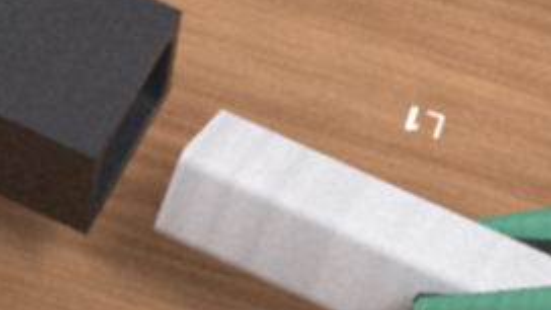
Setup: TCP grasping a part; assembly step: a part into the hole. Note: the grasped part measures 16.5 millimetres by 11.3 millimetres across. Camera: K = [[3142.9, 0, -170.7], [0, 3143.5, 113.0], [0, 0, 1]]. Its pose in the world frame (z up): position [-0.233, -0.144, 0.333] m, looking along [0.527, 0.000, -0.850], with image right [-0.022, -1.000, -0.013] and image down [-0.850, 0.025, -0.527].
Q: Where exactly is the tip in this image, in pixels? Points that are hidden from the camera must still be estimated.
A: [188, 169]
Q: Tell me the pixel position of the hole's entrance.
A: [134, 123]
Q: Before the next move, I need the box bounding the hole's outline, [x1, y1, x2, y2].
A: [95, 32, 173, 214]
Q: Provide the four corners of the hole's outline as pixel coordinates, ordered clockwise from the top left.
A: [173, 32], [164, 94], [95, 214], [102, 154]
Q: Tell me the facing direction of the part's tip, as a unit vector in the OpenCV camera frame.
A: [-0.87, -0.41, 0.26]
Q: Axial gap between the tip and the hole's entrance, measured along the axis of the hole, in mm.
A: 7 mm
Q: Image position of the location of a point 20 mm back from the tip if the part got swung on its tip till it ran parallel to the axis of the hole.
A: [345, 240]
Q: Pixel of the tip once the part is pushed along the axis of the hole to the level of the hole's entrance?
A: [131, 143]
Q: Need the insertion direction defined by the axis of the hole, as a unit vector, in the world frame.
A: [0.50, 0.87, 0.00]
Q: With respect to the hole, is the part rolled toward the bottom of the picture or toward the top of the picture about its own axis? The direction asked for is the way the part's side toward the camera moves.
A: up
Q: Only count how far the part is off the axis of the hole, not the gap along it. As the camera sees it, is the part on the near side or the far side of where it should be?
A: the far side
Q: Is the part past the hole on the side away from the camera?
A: Yes
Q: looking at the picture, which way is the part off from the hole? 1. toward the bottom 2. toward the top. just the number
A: 1
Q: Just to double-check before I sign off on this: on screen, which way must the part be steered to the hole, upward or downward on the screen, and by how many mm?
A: Upward, 2 mm
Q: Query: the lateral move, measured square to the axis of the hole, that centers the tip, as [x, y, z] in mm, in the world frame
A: [0.0, 0.0, 4.6]
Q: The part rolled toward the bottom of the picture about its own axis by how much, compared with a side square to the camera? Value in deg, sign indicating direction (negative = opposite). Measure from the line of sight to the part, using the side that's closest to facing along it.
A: 26
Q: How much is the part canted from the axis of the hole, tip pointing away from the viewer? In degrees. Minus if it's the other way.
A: 0
